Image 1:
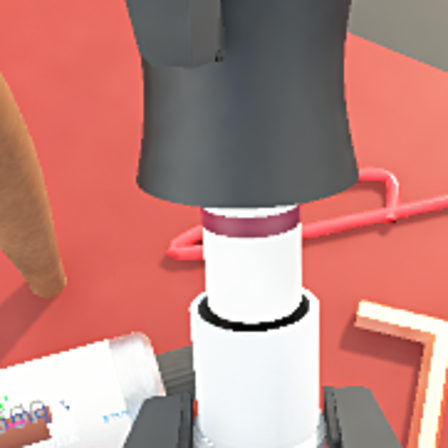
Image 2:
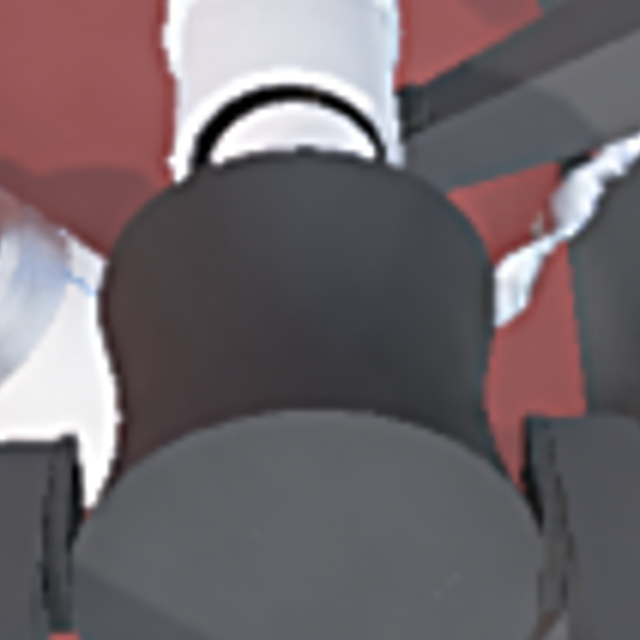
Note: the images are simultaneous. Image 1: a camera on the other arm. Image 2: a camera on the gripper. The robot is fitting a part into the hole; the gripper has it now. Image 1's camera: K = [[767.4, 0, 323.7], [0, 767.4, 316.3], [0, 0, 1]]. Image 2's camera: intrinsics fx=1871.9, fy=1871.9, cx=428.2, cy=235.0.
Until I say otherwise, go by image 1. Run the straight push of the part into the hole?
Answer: Yes. It's lined up and straight, so slide it straight in.
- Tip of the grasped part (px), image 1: x=255, y=302
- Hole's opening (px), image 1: x=254, y=305
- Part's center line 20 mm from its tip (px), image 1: x=249, y=188
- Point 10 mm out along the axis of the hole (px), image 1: x=252, y=251
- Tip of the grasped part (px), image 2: x=294, y=170
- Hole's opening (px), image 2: x=287, y=168
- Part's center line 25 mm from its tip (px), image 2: x=300, y=333
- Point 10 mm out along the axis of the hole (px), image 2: x=289, y=228
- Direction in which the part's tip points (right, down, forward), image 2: [-0.08, -0.58, 0.81]
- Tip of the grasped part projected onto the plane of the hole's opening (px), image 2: x=294, y=164
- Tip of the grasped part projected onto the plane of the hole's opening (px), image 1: x=255, y=307
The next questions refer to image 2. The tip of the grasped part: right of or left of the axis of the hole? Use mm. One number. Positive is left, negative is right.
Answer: -0.6
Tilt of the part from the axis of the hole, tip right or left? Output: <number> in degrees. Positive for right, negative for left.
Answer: 0
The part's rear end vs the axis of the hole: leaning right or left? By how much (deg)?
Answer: 0 deg
